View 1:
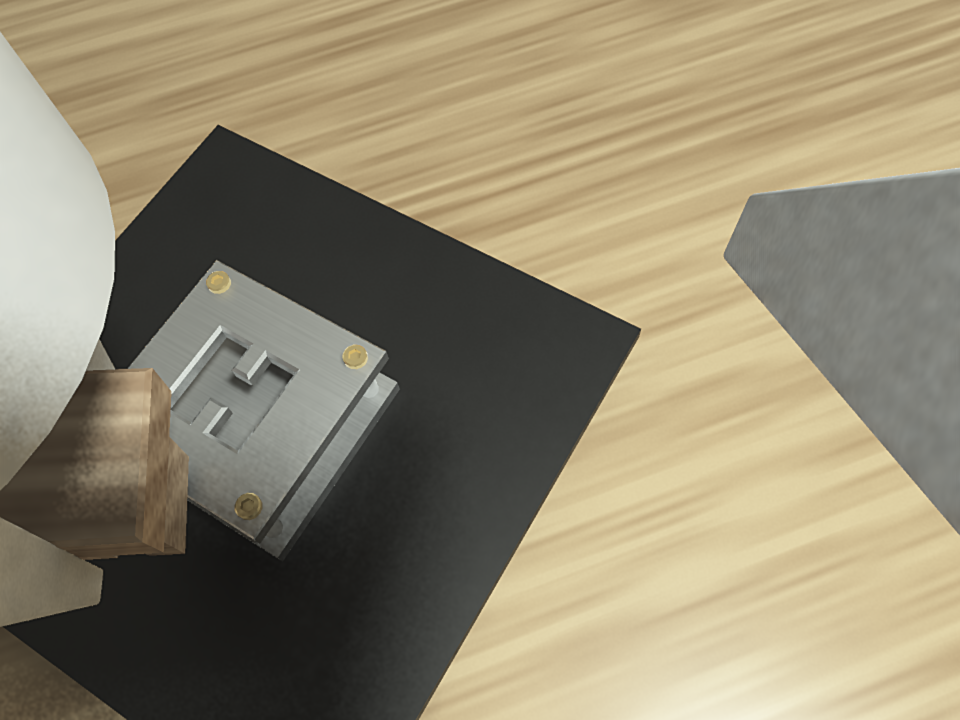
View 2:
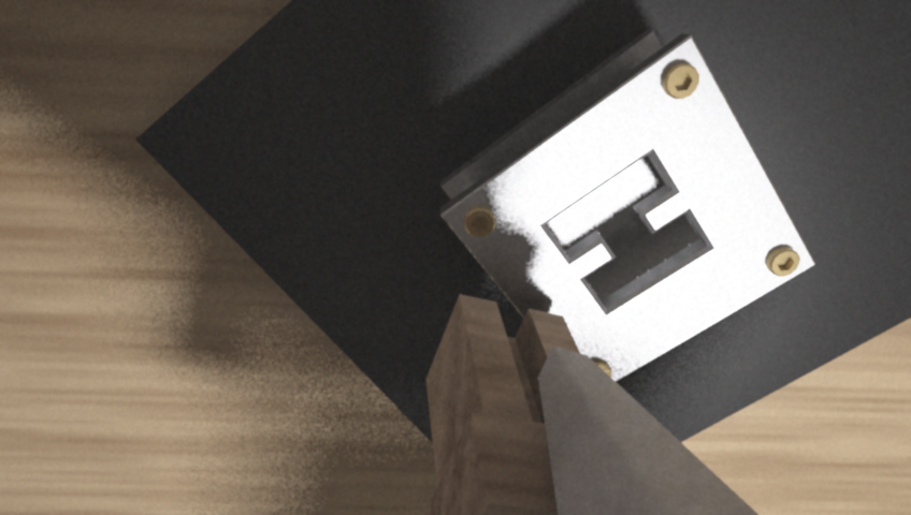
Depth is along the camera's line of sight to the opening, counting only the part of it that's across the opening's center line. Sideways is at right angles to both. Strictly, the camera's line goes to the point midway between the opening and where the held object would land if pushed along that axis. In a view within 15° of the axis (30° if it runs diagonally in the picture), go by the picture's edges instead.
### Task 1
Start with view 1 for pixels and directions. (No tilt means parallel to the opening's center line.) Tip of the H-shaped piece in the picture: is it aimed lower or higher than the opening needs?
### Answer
higher
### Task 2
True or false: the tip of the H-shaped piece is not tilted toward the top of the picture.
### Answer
False
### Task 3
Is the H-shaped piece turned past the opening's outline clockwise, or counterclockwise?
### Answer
counterclockwise
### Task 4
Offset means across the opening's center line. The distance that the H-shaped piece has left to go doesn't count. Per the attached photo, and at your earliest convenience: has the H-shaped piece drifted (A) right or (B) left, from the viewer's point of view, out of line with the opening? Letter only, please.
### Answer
B
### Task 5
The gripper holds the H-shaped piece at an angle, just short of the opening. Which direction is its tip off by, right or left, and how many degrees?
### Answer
Left, 8 degrees
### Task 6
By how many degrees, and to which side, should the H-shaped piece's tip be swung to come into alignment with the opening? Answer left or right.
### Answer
8 degrees, right
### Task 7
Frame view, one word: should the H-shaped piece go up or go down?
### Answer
up
